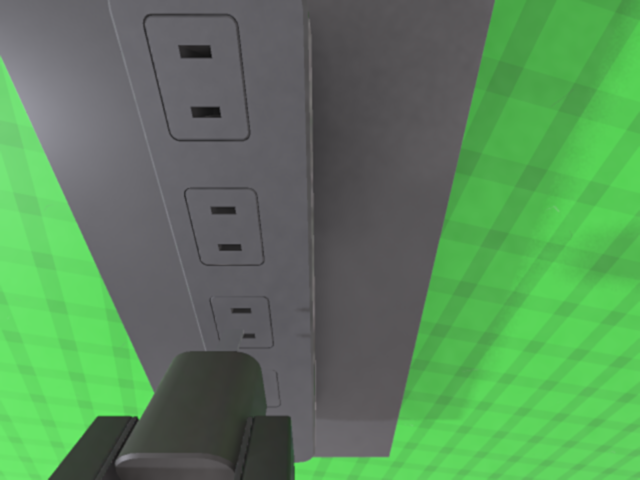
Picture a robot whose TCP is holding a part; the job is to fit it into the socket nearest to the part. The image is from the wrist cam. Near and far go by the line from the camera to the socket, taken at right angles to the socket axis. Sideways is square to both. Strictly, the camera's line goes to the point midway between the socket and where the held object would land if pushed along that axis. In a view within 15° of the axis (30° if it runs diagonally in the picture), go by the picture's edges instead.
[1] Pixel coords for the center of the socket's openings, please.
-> (243, 323)

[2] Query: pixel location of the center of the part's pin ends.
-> (237, 343)

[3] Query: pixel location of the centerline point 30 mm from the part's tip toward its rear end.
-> (203, 443)

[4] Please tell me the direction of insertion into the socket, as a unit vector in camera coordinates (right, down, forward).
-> [0.00, -0.46, 0.89]

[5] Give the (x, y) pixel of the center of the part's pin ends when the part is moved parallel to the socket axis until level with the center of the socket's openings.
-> (244, 321)

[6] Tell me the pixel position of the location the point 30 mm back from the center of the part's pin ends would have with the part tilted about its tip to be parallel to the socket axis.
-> (203, 443)

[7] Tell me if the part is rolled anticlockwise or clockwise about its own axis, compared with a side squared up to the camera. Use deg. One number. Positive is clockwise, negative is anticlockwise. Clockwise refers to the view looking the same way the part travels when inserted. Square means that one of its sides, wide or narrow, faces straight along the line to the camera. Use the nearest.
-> -21

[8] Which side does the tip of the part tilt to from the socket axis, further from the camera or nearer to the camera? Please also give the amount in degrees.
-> 0 deg

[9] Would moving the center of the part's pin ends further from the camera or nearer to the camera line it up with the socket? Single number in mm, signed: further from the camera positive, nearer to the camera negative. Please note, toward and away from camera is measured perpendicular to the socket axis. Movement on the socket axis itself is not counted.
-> +1.4

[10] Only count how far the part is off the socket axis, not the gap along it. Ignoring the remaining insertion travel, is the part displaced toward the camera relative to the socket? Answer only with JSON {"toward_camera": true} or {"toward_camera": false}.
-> {"toward_camera": true}
